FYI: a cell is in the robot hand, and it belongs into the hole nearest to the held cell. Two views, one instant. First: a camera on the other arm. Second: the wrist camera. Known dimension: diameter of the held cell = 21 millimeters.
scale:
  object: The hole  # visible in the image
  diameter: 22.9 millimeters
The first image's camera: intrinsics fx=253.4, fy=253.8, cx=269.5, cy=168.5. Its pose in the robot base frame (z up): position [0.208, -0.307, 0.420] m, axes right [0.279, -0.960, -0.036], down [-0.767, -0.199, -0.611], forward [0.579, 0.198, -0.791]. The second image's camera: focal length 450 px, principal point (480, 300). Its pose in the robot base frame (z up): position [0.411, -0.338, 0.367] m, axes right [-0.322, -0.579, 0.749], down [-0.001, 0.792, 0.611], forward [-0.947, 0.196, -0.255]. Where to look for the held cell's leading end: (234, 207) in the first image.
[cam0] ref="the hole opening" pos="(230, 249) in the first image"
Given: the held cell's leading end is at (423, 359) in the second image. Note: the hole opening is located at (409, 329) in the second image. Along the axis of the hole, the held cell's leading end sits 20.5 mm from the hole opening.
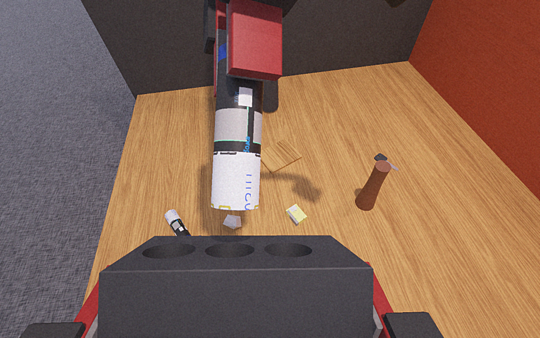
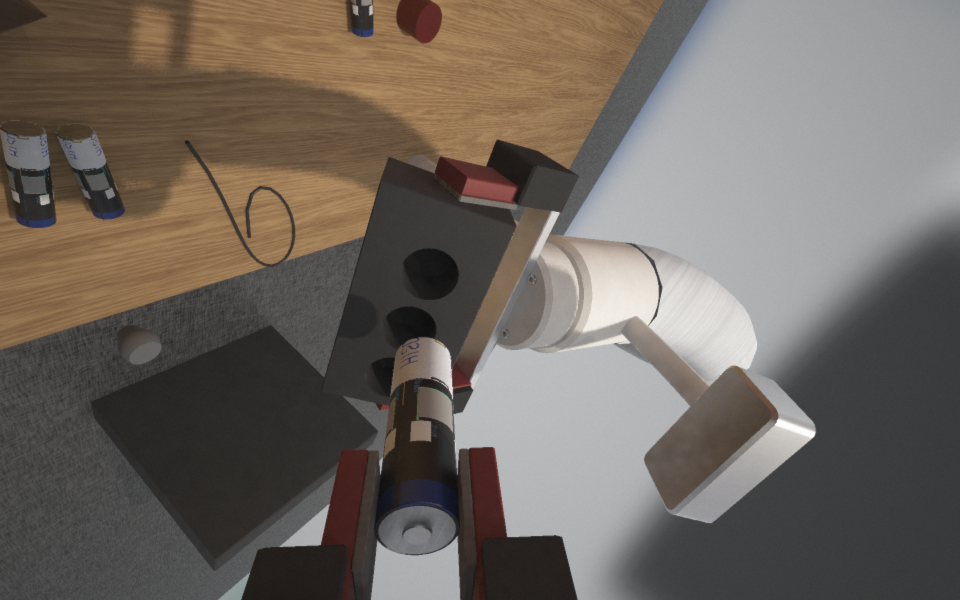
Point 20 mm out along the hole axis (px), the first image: (230, 206)
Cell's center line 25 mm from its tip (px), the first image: (237, 151)
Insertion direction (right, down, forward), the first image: [-0.02, 1.00, -0.02]
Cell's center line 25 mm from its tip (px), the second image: (421, 404)
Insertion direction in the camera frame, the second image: [-0.09, -0.51, 0.85]
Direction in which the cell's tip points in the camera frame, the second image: [-0.09, -0.49, 0.87]
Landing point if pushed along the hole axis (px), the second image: (424, 329)
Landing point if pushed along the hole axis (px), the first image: (234, 253)
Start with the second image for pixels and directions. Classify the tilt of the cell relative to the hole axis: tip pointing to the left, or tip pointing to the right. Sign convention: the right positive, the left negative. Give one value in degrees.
0
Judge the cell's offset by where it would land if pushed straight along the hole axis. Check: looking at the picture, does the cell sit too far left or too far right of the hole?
Too far right
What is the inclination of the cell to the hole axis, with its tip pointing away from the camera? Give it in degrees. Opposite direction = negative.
2
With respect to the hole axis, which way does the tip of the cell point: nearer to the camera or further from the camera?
Further
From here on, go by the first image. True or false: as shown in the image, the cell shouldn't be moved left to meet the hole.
False
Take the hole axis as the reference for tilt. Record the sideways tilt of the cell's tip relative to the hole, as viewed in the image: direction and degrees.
Left, 2°
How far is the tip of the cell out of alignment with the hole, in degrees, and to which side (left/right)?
2 degrees, left
